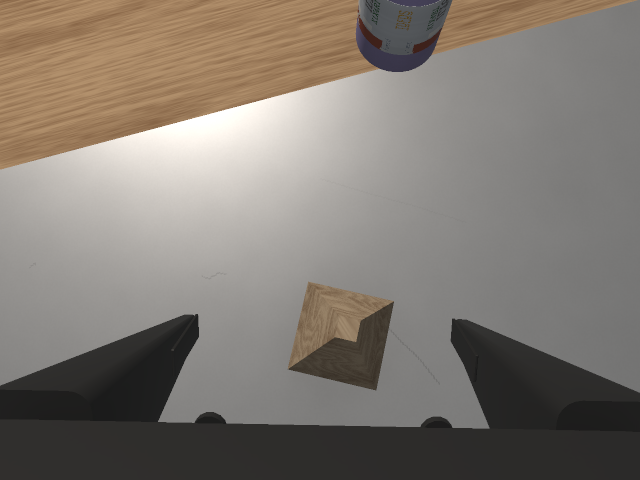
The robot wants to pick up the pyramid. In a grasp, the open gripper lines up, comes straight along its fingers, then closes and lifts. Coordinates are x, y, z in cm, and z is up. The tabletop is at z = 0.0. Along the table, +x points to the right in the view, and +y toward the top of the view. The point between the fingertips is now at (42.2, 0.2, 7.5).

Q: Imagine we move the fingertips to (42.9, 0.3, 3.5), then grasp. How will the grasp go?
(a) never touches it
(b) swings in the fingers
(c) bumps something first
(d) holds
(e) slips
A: d

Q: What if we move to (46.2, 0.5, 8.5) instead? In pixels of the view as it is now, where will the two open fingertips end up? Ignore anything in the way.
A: (337, 309) and (607, 314)

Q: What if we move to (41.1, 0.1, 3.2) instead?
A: (195, 332) and (392, 335)
